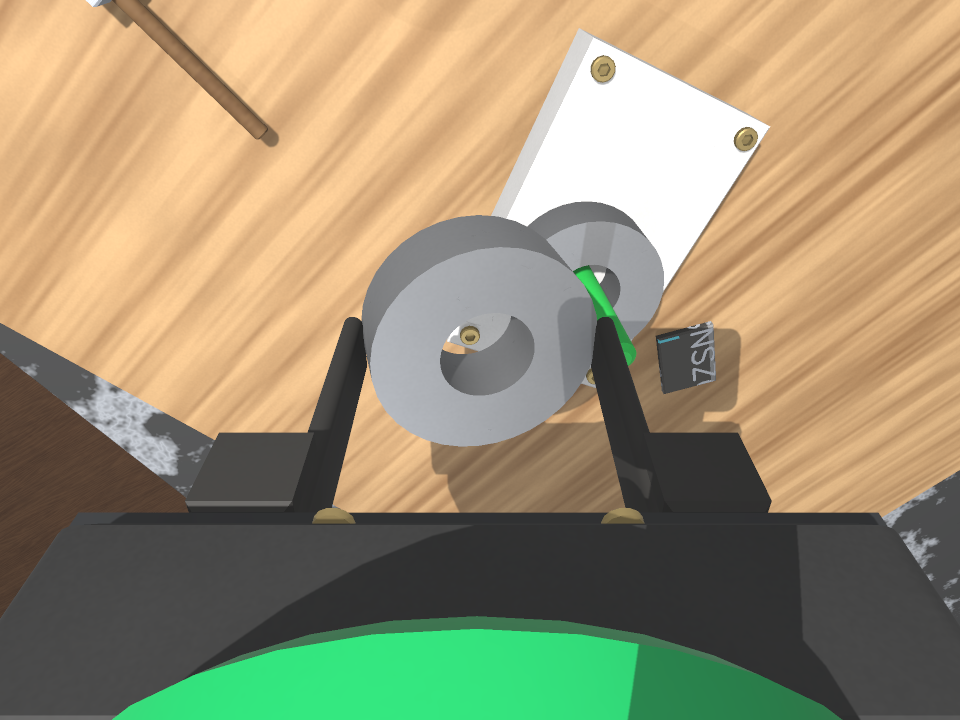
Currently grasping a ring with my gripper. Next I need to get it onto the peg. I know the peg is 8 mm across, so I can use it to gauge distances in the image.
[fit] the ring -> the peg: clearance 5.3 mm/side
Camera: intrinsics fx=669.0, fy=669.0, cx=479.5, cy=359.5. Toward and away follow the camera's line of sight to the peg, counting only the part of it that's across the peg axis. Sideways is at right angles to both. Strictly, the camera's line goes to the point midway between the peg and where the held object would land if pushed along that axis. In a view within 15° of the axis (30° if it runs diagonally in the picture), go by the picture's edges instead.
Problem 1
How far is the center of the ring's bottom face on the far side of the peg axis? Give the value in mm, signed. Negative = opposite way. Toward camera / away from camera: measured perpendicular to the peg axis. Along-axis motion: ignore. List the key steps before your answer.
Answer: Leading end at (468, 316), peg at (622, 359)
Gap along the axis ≈ 12.5 mm
Pushed straight on, it lands at (463, 288)
Its miss has a component of 122.7 px to the near side
Scale that way ≈ 3.54 px/mm
Offset = 122.7 / 3.54 = 34.7 mm
Answer: -34.7
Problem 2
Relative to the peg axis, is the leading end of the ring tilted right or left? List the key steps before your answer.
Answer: Leading end at (468, 316)
10 mm back along its center line: (481, 341)
If it were straight, that would be at (473, 342)
The difference has a component of 6.8 px right
At about 5.07 px/mm, that's 6.8 / 5.07 = 1.3 mm
Its back end leans asin(1.3 / 10) = 7° that way, so its leading end points left
Answer: Left
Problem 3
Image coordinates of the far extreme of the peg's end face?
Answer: (624, 366)
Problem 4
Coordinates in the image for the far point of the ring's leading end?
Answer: (502, 391)
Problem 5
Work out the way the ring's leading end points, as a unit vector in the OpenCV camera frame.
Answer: [-0.25, -0.54, 0.80]
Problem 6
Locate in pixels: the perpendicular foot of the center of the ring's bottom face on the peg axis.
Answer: (638, 390)
